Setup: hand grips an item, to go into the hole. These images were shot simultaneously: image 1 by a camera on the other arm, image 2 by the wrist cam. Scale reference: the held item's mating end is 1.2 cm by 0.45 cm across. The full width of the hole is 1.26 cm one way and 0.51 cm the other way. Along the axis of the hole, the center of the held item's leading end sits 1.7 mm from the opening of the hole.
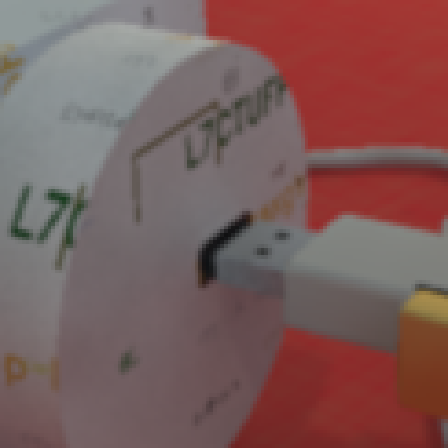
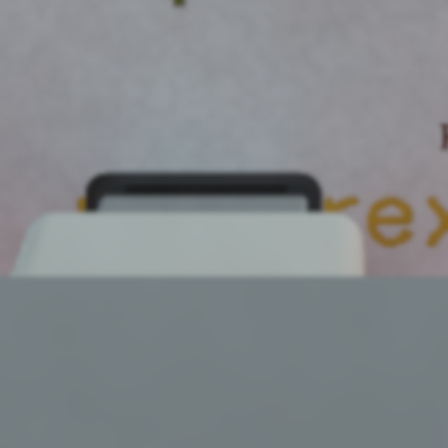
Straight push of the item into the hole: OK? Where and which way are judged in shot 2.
Yes. It's lined up and straight, so guide it straight in.
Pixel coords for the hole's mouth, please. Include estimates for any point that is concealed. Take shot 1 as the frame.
[225, 248]
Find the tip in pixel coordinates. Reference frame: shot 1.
[236, 249]
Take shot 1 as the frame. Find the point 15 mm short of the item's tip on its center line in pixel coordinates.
[334, 273]
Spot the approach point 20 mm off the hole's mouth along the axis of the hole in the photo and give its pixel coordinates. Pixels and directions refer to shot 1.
[356, 279]
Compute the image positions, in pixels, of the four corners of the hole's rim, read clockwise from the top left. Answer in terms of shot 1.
[201, 250], [248, 213], [248, 246], [202, 284]
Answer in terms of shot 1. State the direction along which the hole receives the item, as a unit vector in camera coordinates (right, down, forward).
[-0.88, -0.15, 0.45]
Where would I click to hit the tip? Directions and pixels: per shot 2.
[204, 232]
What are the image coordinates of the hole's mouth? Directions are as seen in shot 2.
[204, 225]
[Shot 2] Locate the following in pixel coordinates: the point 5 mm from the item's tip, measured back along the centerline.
[200, 257]
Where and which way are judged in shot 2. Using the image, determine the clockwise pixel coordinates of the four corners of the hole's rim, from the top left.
[96, 184], [310, 184], [310, 266], [99, 266]
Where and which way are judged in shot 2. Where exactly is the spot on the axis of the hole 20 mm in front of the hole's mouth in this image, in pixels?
[188, 335]
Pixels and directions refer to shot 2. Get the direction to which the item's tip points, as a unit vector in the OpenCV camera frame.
[0.00, -0.36, 0.93]
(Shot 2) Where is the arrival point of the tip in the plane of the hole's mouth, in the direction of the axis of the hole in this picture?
[205, 223]
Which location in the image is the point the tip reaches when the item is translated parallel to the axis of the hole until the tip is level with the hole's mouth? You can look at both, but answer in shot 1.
[225, 247]
